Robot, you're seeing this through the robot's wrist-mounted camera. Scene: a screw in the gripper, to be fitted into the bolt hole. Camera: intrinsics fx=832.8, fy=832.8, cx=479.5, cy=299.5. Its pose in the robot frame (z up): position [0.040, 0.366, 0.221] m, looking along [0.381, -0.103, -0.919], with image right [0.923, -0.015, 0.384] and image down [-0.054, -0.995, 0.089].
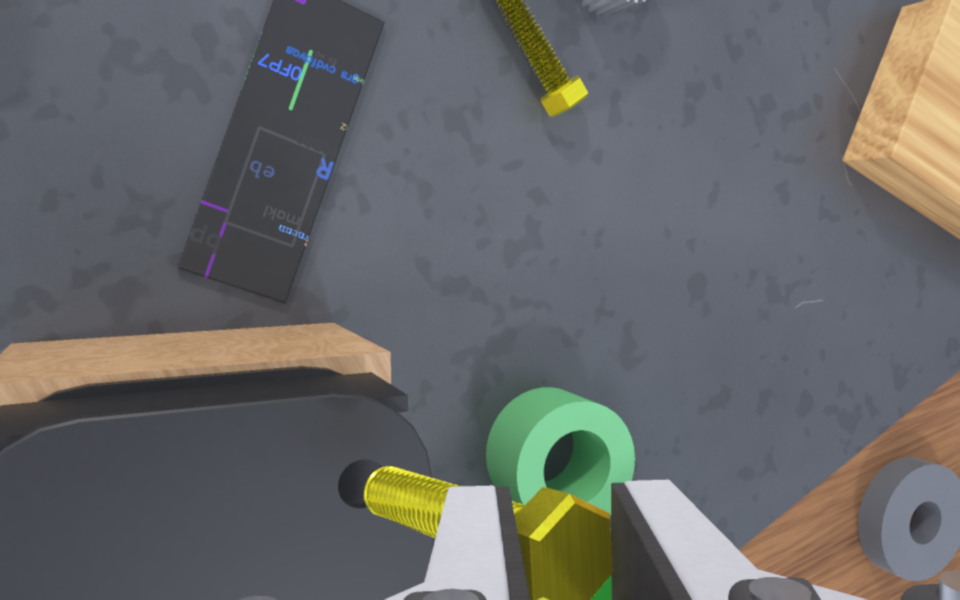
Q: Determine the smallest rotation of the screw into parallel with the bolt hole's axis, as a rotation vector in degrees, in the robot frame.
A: [5, -14, 0]

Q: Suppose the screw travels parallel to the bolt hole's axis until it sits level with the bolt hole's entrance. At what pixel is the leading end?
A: x=362, y=466

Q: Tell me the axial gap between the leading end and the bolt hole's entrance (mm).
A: 14 mm

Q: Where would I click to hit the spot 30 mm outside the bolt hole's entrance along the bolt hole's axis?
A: x=417, y=546

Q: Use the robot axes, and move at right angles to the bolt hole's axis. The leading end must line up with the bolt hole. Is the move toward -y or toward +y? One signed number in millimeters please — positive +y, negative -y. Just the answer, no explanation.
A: -3

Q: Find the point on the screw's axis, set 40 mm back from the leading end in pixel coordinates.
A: x=551, y=548

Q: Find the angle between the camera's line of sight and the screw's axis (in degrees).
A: 32 deg

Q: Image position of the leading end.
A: x=385, y=490

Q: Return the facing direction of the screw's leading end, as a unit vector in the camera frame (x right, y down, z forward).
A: [-0.59, 0.01, 0.81]

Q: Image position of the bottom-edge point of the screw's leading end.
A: x=386, y=514

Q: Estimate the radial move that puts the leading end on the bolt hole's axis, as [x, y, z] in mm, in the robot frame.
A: [-0.1, -3.1, 0.0]

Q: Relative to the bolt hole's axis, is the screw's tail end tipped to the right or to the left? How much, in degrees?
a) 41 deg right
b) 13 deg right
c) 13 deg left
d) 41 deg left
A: b

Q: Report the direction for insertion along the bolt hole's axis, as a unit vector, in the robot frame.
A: [0.00, 0.00, -1.00]

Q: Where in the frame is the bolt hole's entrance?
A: x=362, y=483

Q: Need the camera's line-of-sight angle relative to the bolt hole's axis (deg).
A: 23 deg

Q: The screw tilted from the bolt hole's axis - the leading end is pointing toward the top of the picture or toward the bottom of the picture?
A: Down

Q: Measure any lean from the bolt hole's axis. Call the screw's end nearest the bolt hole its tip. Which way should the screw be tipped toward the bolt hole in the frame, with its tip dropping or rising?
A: rising

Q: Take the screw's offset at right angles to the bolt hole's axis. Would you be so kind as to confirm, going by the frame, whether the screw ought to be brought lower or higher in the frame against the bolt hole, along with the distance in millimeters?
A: Lower, 3 mm

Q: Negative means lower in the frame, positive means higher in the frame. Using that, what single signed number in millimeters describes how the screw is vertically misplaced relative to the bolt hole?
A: +3 mm

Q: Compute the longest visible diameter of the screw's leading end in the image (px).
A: 50 px

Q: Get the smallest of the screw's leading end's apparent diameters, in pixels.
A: 41 px
